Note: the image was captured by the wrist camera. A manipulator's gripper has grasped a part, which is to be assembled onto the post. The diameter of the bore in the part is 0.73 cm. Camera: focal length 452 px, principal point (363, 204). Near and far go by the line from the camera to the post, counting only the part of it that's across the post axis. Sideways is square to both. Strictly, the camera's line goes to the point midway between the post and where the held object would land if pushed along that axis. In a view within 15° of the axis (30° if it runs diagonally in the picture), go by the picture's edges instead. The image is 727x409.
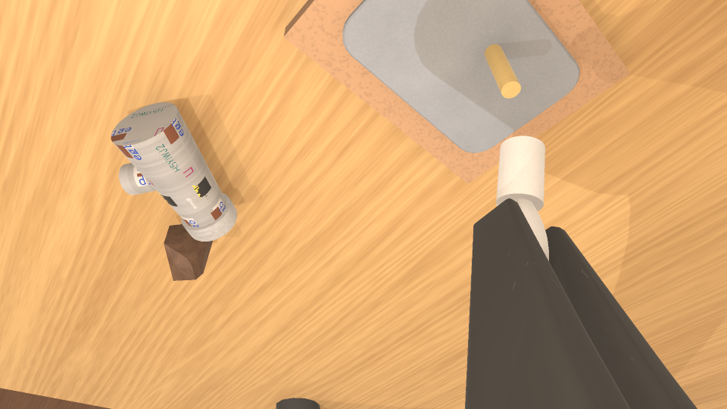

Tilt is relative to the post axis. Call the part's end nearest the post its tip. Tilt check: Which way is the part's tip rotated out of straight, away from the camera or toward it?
The tip is rotated 10° toward the camera.

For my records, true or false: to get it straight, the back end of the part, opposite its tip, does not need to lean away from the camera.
True

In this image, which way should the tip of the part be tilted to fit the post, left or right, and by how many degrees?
Left, 21 degrees

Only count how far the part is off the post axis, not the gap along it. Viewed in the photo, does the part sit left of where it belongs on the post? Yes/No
Yes

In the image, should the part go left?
No

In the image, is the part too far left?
Yes
